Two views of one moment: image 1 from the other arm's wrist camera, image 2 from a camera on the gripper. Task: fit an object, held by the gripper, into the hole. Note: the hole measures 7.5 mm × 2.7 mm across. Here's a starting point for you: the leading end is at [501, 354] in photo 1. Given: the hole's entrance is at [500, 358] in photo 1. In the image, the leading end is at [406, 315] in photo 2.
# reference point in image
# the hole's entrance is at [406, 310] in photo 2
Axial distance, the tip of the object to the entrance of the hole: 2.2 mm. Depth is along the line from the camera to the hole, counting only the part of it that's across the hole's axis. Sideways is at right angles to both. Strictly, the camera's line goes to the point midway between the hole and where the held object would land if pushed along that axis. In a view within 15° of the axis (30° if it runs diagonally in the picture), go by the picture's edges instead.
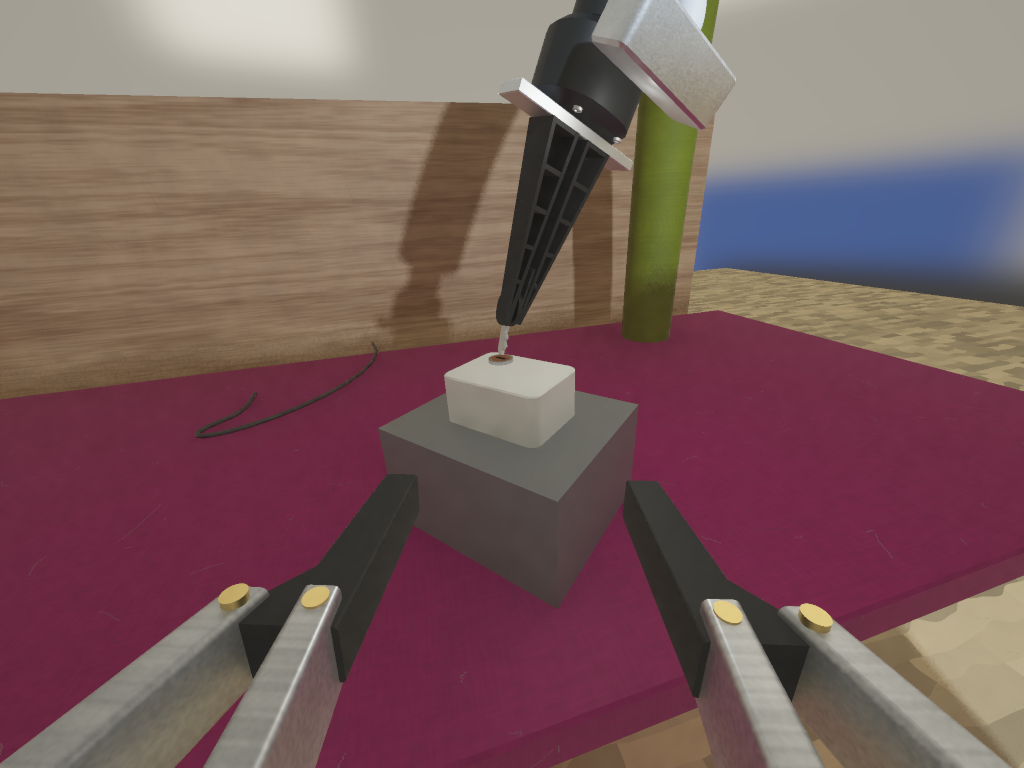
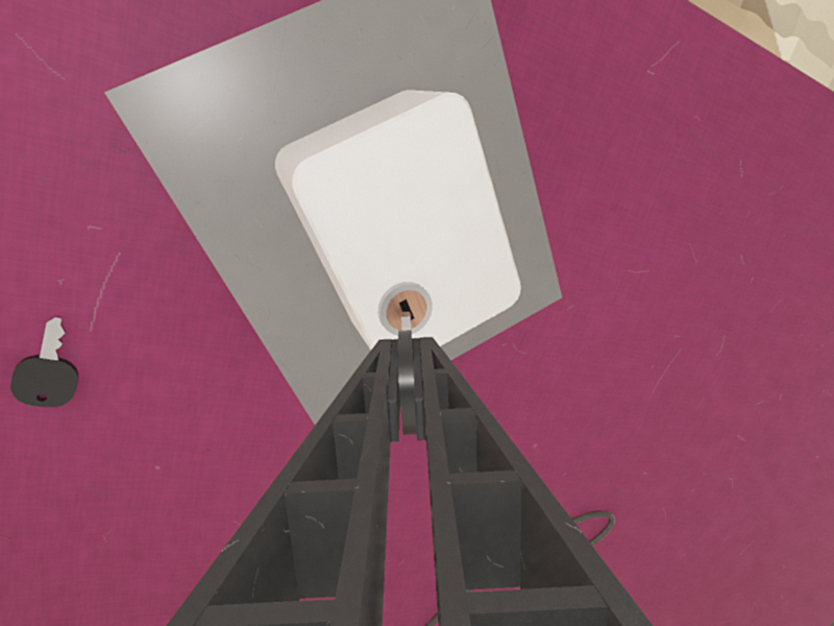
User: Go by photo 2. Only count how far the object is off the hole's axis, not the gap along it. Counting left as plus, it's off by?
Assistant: 1.1 mm
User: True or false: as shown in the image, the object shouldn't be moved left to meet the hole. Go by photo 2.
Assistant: True
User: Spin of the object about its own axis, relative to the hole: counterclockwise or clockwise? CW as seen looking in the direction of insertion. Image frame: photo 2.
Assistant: clockwise
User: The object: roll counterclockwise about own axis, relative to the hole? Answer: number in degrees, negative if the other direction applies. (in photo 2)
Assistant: -17
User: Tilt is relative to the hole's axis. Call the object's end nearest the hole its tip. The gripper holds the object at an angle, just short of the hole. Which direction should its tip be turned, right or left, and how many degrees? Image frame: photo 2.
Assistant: Left, 20 degrees
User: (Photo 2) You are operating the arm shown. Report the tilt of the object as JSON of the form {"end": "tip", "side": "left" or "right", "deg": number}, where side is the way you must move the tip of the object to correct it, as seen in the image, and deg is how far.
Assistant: {"end": "tip", "side": "left", "deg": 20}
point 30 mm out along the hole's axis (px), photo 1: [498, 314]
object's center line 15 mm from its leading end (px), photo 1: [505, 332]
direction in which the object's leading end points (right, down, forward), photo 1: [-0.16, 0.98, 0.10]
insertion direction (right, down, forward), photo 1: [0.05, 0.92, 0.40]
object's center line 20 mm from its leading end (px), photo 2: [407, 354]
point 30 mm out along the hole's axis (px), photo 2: [448, 354]
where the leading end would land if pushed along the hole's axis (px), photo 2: [403, 312]
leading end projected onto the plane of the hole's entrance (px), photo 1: [501, 357]
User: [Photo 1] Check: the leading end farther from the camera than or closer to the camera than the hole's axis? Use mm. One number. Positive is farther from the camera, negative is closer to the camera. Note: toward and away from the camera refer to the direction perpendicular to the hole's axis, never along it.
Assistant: 0.9
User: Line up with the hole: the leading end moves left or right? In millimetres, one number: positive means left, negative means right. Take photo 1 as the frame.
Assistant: 0.7
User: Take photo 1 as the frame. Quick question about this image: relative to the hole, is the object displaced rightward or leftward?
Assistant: It's displaced rightward.
